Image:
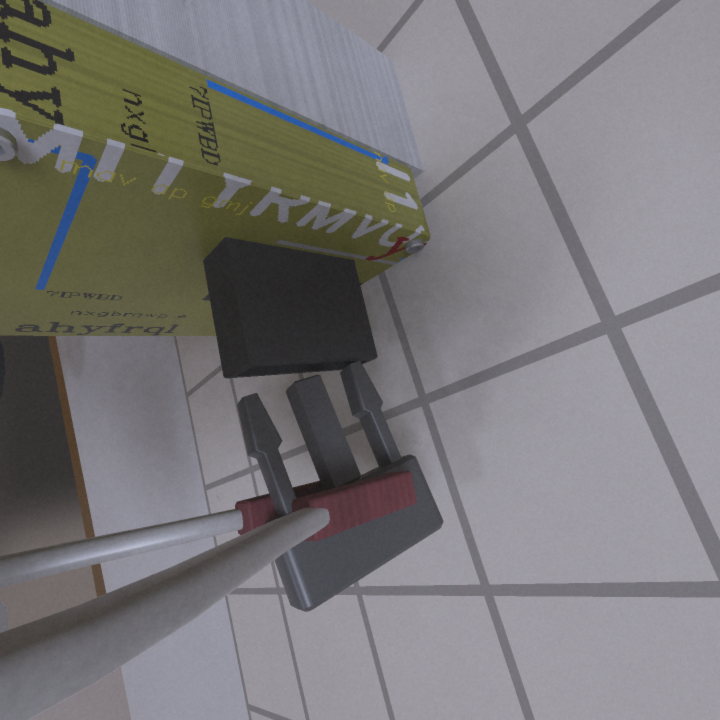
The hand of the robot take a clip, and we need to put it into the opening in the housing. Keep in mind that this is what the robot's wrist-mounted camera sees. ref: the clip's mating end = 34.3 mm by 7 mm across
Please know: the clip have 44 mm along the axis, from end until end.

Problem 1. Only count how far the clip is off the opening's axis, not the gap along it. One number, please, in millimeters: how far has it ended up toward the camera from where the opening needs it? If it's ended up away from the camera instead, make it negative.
+2.5 mm
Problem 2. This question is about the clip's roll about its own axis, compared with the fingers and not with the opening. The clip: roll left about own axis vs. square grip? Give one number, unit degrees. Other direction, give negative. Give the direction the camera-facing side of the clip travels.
15
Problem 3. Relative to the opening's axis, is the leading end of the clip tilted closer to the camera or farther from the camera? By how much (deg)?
1 deg farther
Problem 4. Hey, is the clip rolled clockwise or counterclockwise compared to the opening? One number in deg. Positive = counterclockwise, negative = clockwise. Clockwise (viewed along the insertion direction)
16
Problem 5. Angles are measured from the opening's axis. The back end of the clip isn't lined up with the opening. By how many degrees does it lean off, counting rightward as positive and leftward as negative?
+10°
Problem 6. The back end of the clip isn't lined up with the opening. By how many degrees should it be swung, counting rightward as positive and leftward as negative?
-10°
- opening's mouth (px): (308, 367)
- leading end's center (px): (301, 381)
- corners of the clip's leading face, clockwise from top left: (242, 396), (361, 360), (349, 369), (236, 405)
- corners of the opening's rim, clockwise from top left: (234, 376), (252, 366), (369, 360), (349, 368)
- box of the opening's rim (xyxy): [234, 360, 369, 376]
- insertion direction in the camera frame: [-0.23, -0.96, 0.18]
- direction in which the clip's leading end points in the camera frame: [-0.39, -0.91, 0.17]
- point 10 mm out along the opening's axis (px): (316, 407)
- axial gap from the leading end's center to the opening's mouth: 3.5 mm
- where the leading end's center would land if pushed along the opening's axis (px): (299, 367)
